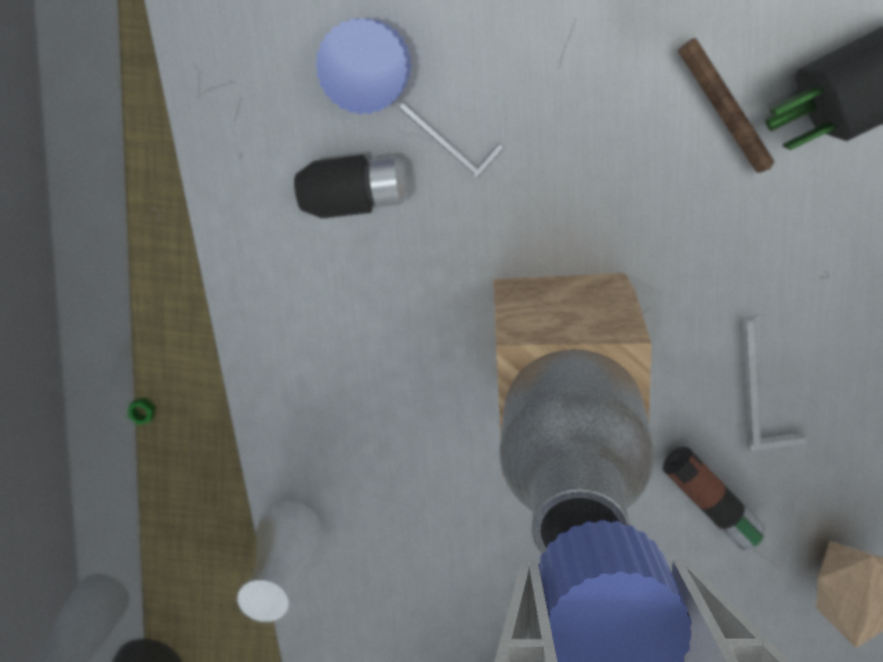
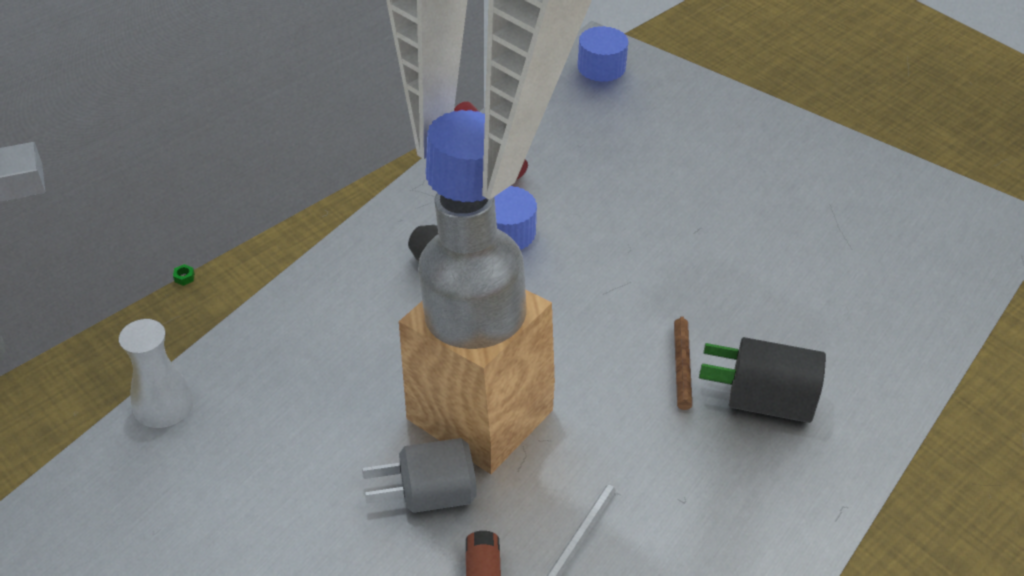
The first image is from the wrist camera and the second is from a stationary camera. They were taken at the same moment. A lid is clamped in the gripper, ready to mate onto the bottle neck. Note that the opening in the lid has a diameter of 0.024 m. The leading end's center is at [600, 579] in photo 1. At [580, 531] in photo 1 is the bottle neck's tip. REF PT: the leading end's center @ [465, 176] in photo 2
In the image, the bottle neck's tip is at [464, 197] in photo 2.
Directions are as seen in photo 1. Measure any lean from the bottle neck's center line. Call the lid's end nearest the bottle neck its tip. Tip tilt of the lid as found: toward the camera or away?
As found, the tip is tilted 4° away from the camera.

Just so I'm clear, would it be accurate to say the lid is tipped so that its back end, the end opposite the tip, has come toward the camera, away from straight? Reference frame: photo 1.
Yes

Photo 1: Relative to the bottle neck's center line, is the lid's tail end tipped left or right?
right

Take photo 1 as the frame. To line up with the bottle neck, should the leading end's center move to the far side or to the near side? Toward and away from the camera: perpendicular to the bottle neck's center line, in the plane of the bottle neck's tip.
near side

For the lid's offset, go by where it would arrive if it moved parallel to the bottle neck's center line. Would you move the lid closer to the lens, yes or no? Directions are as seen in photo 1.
Yes

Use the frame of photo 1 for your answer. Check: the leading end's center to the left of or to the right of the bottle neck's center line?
right

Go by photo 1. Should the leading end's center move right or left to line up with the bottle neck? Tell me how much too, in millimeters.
left, 4 mm
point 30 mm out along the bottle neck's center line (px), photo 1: [585, 618]
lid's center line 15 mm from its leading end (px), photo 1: [613, 621]
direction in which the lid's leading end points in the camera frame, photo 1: [0.02, -0.29, 0.96]
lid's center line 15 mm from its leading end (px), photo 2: [467, 144]
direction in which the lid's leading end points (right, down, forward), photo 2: [-0.09, 0.72, 0.69]
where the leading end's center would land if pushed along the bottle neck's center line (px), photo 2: [468, 205]
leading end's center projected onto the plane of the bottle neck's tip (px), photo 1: [597, 541]
